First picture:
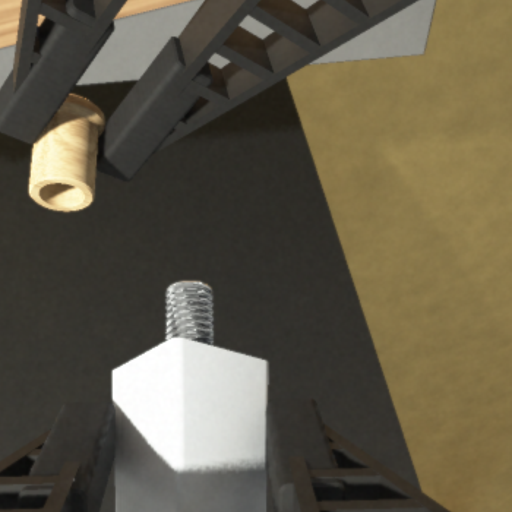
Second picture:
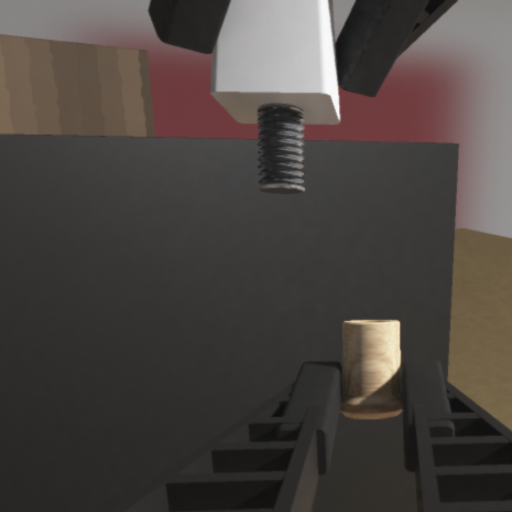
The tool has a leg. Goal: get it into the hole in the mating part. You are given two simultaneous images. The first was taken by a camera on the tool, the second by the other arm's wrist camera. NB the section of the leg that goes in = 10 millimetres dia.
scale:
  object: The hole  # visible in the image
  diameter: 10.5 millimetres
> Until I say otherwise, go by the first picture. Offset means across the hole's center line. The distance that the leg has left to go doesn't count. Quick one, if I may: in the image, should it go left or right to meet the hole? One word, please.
left
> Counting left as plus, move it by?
28.6 mm
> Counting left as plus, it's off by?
-28.6 mm
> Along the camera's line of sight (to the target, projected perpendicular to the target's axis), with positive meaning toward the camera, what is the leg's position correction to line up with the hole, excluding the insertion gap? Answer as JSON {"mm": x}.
{"mm": -13.4}
